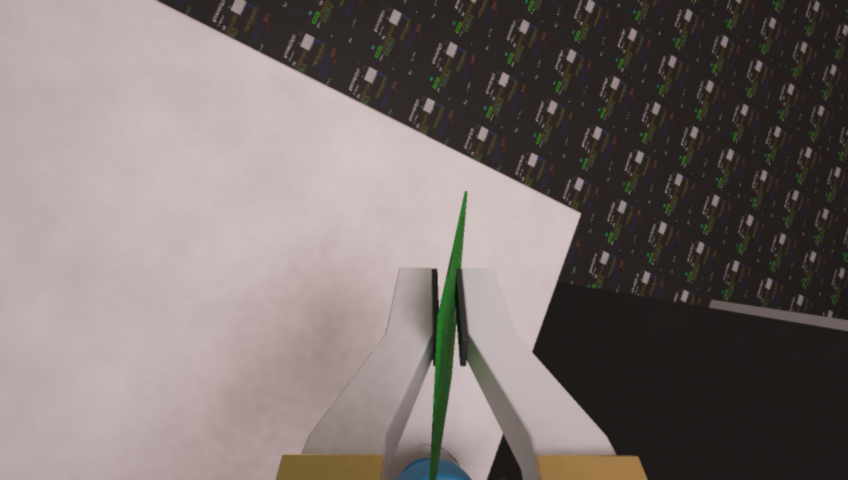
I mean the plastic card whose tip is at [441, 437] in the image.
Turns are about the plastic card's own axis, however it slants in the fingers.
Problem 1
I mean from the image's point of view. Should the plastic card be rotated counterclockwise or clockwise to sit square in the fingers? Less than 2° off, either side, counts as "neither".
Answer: counterclockwise

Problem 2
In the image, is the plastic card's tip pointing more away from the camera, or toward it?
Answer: away

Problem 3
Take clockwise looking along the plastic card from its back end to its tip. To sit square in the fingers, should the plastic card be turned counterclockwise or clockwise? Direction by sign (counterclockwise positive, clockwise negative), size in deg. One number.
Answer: 10

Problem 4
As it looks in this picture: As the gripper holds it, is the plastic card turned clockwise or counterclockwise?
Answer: clockwise
